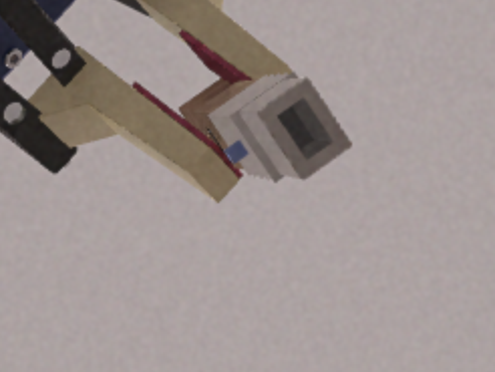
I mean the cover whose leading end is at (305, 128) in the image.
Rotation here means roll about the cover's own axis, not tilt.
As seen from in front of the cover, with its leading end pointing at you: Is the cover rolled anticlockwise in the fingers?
no

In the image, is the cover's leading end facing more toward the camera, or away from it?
toward

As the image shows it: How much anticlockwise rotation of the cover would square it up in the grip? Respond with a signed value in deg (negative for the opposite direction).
12.8

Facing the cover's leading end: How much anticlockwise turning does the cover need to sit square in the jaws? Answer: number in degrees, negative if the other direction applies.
12.8

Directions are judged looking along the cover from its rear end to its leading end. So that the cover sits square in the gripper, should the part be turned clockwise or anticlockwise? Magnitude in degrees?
clockwise, 12.8°
